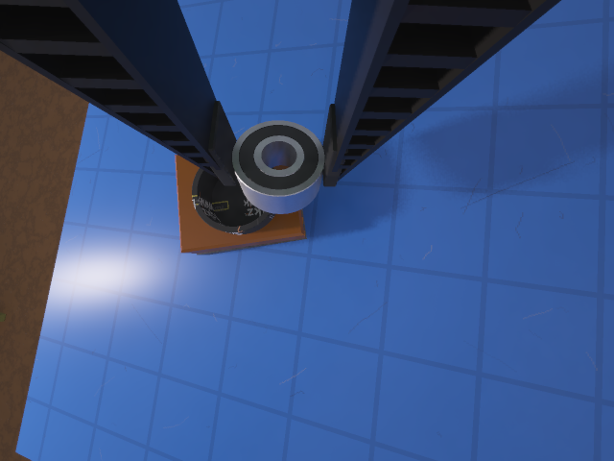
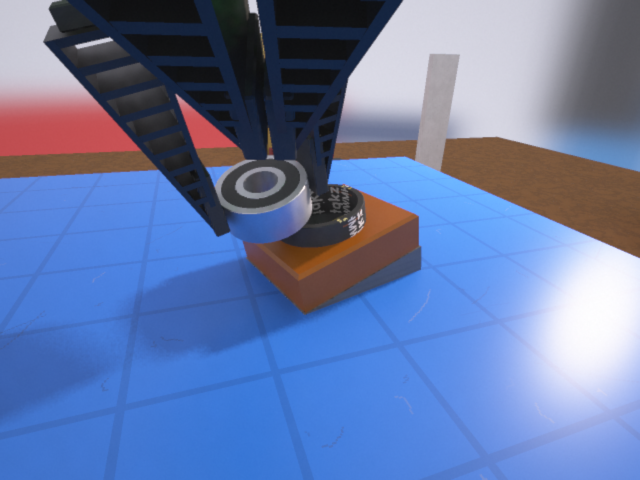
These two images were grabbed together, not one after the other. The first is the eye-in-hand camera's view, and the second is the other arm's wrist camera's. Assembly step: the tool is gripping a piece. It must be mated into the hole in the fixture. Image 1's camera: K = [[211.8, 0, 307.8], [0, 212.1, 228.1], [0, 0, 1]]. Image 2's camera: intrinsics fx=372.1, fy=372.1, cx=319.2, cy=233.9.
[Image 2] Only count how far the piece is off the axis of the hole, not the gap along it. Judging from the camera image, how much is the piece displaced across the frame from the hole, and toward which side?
23.0 mm toward the left
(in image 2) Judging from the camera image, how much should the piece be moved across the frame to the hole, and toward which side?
23.0 mm toward the right
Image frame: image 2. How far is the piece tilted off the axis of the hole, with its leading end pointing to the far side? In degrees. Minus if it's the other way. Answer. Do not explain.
14
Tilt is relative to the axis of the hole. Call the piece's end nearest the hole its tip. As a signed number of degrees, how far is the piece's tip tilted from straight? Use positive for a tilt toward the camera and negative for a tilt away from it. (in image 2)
-14°
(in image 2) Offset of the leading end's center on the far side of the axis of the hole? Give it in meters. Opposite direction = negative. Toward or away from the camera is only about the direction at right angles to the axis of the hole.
-0.0112
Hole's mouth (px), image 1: x=234, y=188
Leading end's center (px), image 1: x=281, y=177
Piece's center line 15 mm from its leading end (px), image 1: x=279, y=157
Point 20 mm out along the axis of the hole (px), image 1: x=218, y=174
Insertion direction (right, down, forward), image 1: [0.01, 0.13, 0.99]
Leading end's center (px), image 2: x=268, y=211
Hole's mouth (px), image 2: x=316, y=203
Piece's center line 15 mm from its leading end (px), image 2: x=261, y=185
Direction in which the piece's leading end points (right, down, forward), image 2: [0.11, 0.70, 0.71]
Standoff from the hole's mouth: 0.0064 m
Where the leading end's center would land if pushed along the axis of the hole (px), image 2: x=271, y=223
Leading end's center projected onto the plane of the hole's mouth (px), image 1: x=282, y=182
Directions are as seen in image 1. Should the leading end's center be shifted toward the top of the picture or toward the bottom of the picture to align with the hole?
Down
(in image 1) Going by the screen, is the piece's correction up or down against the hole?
The correction is down on the screen.
